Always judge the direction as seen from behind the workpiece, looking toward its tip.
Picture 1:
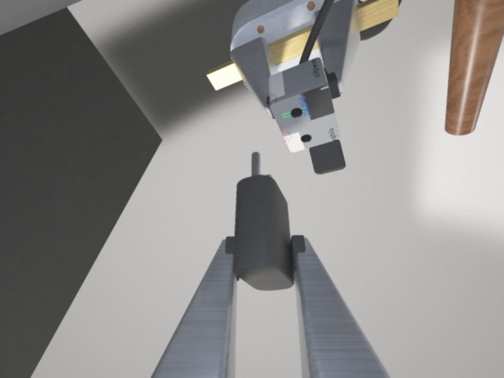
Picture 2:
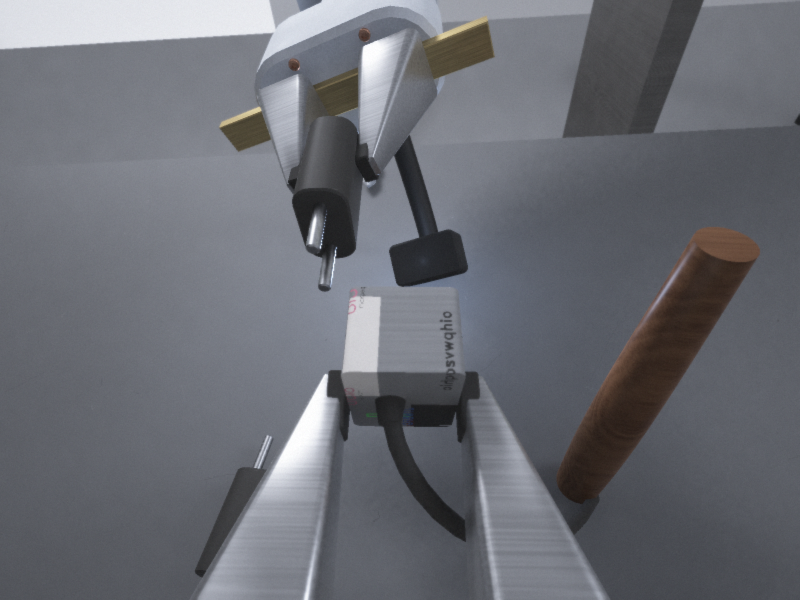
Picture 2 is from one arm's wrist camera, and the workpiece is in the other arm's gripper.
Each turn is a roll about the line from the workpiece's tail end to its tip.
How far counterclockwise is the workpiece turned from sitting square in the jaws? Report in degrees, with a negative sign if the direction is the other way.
19
